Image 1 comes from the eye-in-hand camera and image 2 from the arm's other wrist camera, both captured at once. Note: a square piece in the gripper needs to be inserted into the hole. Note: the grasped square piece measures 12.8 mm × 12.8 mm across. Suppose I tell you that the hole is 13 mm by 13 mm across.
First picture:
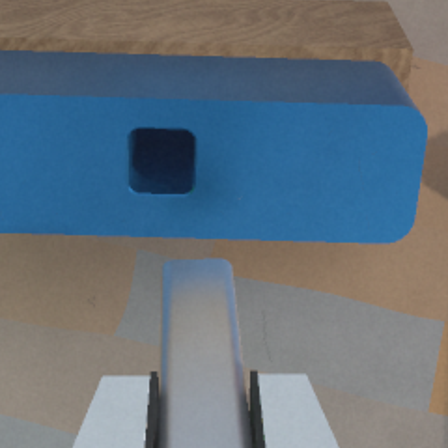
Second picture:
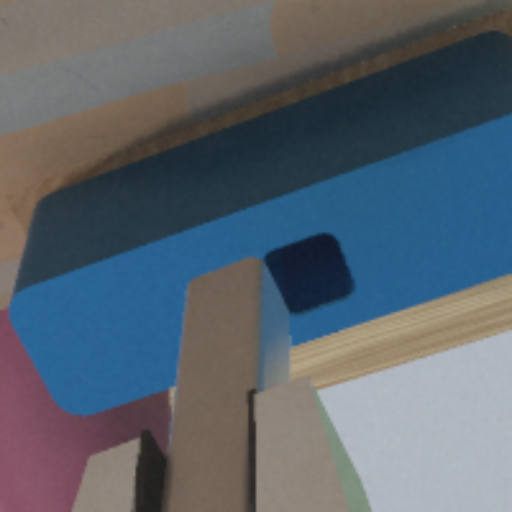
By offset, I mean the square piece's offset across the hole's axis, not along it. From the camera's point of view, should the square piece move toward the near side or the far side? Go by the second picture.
Toward the far side.

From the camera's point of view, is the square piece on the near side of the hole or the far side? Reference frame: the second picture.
The near side.

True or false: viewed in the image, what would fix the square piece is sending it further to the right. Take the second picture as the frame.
True

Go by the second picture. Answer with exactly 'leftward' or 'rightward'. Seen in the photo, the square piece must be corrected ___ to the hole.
rightward

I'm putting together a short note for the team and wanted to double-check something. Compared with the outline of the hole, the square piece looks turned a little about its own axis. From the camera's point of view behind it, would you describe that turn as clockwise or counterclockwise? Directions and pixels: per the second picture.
Counterclockwise

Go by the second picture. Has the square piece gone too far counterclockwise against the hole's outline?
Yes

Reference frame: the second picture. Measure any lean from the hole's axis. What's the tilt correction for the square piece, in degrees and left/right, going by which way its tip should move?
2° left

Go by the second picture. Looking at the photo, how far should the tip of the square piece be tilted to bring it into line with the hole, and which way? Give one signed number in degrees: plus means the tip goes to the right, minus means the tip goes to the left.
-2°
